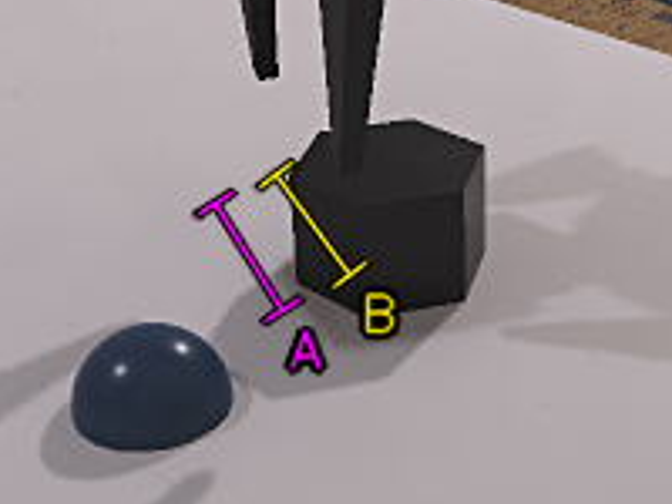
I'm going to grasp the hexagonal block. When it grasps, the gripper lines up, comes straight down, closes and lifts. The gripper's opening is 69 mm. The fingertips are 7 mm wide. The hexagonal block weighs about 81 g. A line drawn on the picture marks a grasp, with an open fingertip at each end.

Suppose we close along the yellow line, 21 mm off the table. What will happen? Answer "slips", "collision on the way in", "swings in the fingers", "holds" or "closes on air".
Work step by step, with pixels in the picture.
Open fingertips: [276, 174] and [349, 274]
Way in: clear.
The fingers overlap it by 16 mm from their tips.
They meet a corner or a slope.
That's too steep for friction to hold.
Answer: slips
